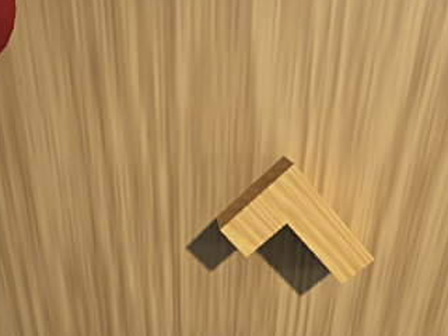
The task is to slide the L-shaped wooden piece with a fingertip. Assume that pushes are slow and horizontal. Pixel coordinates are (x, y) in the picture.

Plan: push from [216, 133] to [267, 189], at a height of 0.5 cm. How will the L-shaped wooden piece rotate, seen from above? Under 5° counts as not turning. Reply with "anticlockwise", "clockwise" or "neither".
neither
